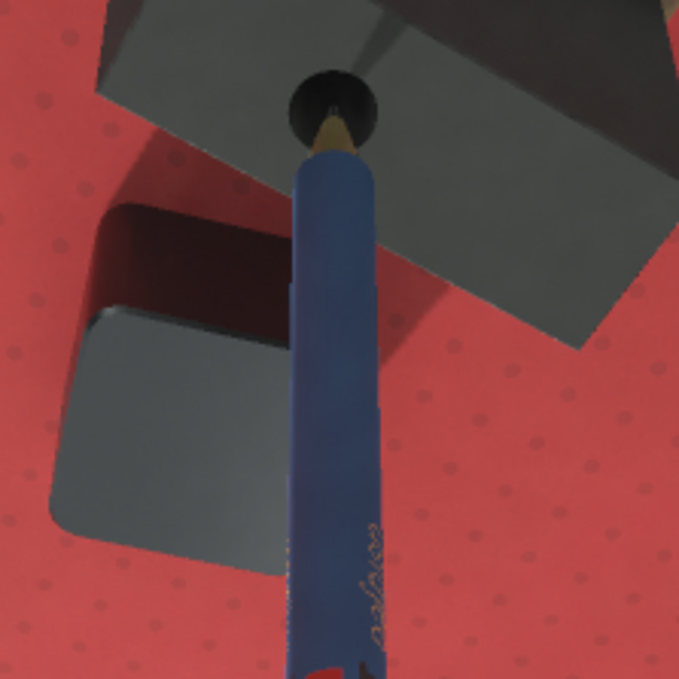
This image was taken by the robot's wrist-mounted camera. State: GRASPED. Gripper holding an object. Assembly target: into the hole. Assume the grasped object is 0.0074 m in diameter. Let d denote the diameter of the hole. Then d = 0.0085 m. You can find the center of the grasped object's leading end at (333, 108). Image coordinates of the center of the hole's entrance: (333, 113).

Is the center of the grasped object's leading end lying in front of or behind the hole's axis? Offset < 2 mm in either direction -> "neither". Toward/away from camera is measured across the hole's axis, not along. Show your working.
Leading end at (333, 108), hole at (333, 113)
Gap along the axis ≈ 0.2 mm
Pushed straight in, it lands at (333, 107)
Its miss has a component of 6.3 px toward the viewer
Scale that way ≈ 10.02 px/mm
Offset = 6.3 / 10.02 = 0.6 mm
Answer: neither

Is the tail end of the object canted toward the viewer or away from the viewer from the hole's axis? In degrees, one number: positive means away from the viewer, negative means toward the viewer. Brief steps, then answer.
Leading end at (333, 108)
50 mm back along its center line: (334, 442)
If it were straight, that would be at (335, 415)
The difference has a component of 27.7 px away from the viewer
At about 10.56 px/mm, that's 27.7 / 10.56 = 2.6 mm
Its tail end leans asin(2.6 / 50) = 3° that way, so its leading end points toward the viewer
Answer: 3

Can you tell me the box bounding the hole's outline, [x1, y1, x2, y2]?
[288, 70, 377, 154]

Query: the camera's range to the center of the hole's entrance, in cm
22.7 cm

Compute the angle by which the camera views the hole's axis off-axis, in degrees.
27 deg

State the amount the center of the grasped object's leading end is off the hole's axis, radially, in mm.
0.6 mm
